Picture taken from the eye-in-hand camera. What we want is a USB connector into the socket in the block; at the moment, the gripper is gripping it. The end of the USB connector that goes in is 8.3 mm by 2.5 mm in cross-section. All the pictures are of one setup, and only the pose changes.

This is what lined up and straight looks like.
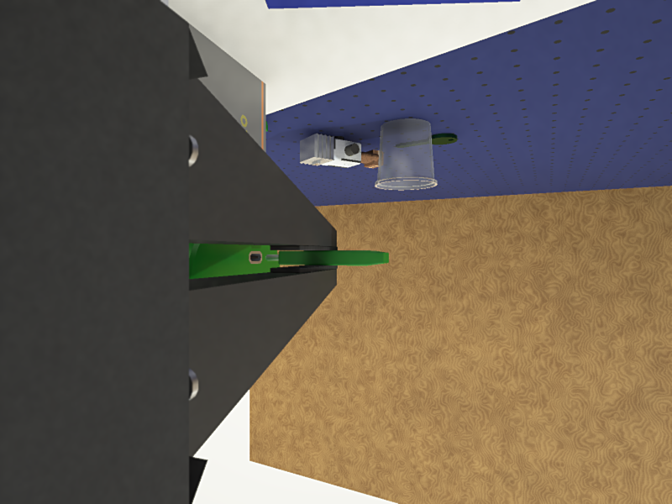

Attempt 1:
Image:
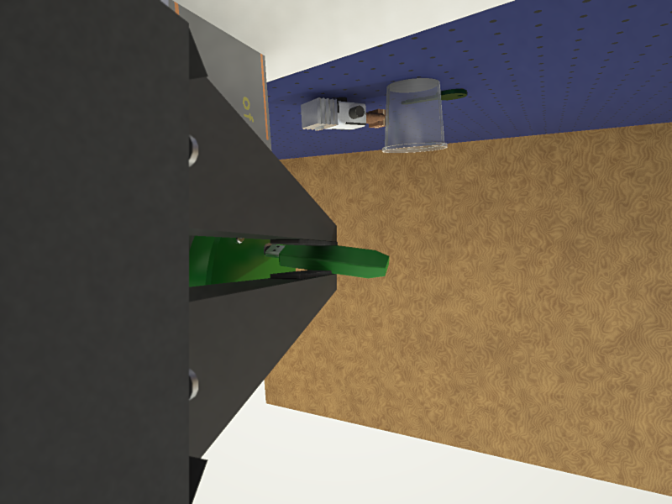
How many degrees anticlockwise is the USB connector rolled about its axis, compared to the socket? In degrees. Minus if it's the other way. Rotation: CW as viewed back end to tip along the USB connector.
17
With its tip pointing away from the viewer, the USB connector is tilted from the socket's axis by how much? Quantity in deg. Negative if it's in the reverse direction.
-6

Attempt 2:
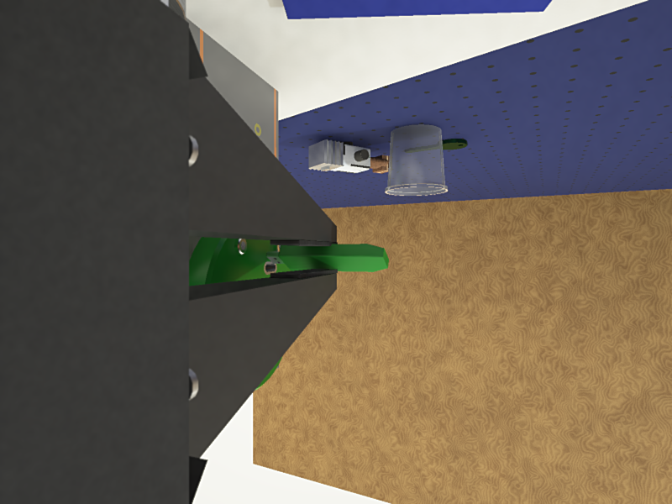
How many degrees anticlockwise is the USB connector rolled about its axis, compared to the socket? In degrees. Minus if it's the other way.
-27
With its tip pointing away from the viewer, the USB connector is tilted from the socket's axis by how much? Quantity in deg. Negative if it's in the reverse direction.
0

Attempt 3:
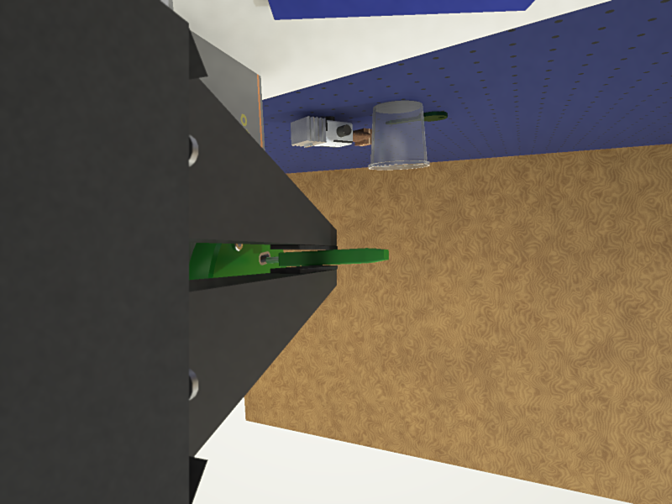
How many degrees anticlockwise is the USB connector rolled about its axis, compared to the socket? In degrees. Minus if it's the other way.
-6
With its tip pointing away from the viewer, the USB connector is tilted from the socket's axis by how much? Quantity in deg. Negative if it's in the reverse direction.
2
